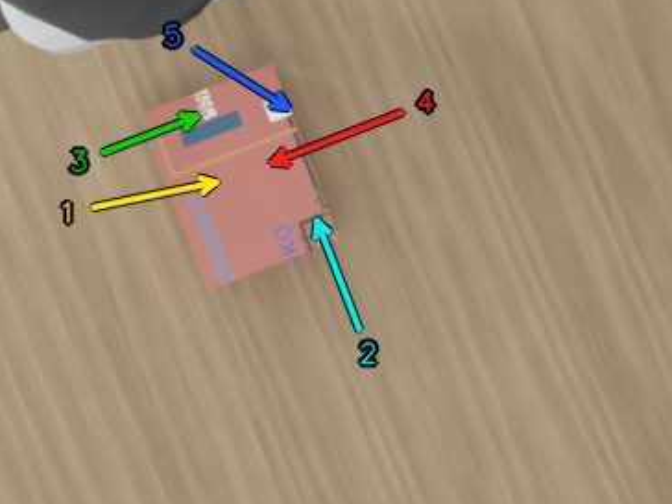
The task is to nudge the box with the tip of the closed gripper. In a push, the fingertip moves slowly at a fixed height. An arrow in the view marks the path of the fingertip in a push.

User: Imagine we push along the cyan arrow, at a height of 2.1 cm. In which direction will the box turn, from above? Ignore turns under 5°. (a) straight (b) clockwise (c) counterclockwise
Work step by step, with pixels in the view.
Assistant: The push goes from (359, 329) to (317, 221).
In the view, it goes mostly up.
The center of mass is at (241, 175).
The push's line passes right of the center of mass.
Pushing up, right of the center of mass, turns it counterclockwise.
Answer: c
